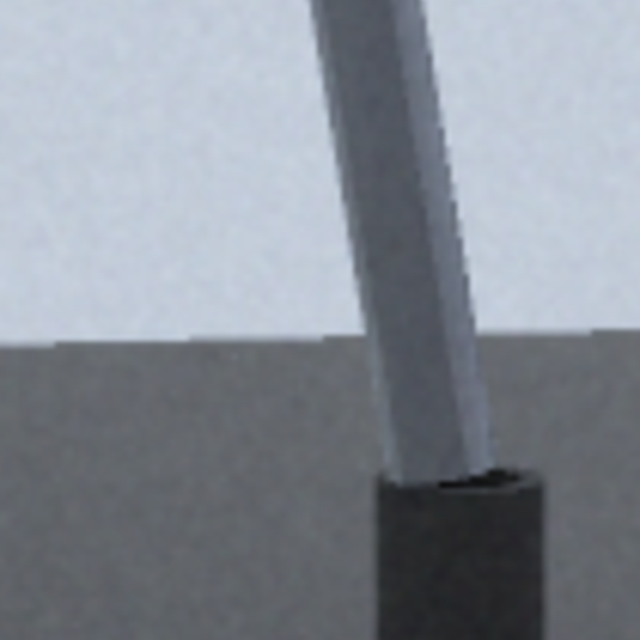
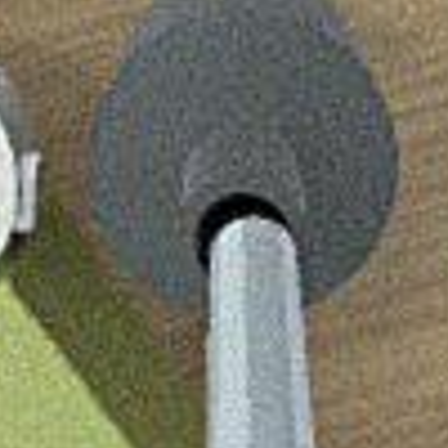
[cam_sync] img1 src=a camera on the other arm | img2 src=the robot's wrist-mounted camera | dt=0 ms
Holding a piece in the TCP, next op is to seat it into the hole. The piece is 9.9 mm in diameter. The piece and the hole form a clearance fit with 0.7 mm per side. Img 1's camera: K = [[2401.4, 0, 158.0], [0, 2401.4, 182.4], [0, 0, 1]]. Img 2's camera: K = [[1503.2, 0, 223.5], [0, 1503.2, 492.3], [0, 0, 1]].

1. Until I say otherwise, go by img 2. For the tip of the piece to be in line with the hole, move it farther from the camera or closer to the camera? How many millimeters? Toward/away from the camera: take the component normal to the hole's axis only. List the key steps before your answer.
Img 2: tip at [253, 257], hole at [242, 241]
Img 1: tip at [443, 470], hole at [459, 477]
Let g be the gap along the axis, d the offset away from img 2's camera, and s the offset to the right in img 2
s ≈ 1.2 mm
In img 2 it looks 1.9 mm out along the axis: 0.27 g + 0.96 d - 0.01 s = 1.9
In img 1 it looks 0.6 mm out along the axis: 0.99 g - 0.04 d - 0.17 s = 0.6
Solving: g = 0.9 mm, d = 1.7 mm
Final answer: closer, 1.7 mm
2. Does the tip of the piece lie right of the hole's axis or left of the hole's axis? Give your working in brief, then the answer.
Tip at [253, 257], hole at [242, 241]
Gap along the axis ≈ 0.9 mm
Pushed straight in, it lands at [253, 255]
Its miss has a component of 10.3 px right
Scale that way ≈ 8.62 px/mm
Offset = 10.3 / 8.62 = 1.2 mm
Final answer: right
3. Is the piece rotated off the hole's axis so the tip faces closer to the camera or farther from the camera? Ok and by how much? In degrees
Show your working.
Tip at [253, 257]
30 mm back along its center line: [258, 387]
If it were straight, that would be at [255, 343]
The difference has a component of 45.3 px farther from the camera
At about 9.58 px/mm, that's 45.3 / 9.58 = 4.7 mm
Its back end leans asin(4.7 / 30) = 9° that way, so its tip points closer to the camera
Final answer: closer, 9°
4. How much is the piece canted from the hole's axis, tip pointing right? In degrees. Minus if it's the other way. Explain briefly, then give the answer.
Tip at [253, 257]
30 mm back along its center line: [258, 387]
If it were straight, that would be at [255, 343]
The difference has a component of 2.3 px right
At about 10.17 px/mm, that's 2.3 / 10.17 = 0.2 mm
Its back end leans asin(0.2 / 30) = 0° that way
Final answer: 0
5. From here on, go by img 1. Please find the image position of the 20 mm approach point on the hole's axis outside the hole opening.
[457, 257]
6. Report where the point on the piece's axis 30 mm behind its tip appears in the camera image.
[389, 142]
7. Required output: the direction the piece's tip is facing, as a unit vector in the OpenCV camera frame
[0.17, 0.98, 0.08]
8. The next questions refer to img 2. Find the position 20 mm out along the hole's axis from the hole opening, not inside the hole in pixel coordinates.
[242, 293]
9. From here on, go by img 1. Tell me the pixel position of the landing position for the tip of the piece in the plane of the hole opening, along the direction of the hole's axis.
[443, 480]
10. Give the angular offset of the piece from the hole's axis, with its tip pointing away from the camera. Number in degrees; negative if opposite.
3
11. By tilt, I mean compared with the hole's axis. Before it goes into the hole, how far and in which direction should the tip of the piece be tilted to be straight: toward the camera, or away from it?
3° toward the camera
